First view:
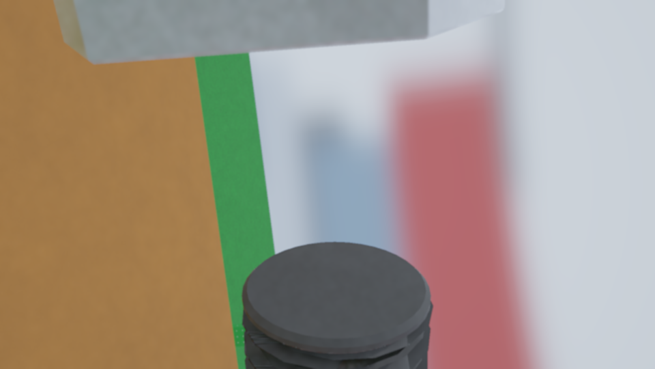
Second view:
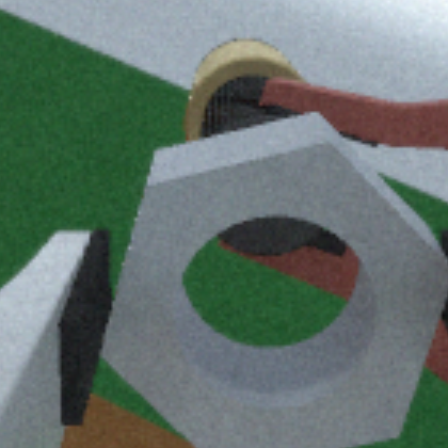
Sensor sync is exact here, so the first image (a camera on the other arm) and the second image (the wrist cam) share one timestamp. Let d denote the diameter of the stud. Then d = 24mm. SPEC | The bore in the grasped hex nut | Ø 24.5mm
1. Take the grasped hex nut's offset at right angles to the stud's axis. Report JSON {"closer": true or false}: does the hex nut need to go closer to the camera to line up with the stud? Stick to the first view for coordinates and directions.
{"closer": false}
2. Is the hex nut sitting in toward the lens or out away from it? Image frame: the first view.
in
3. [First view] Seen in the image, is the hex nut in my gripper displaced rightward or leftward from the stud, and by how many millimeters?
Leftward, 5.7 mm
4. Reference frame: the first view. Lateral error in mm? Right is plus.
-5.7 mm
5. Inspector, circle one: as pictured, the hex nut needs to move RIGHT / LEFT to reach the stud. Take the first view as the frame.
Right
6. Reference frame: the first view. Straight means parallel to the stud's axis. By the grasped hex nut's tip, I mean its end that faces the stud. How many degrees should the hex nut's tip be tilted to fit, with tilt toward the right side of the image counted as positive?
-4°
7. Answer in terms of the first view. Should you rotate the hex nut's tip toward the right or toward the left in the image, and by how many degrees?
Toward the left, 4°
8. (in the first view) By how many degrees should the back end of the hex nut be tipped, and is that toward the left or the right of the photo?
4°, toward the right.
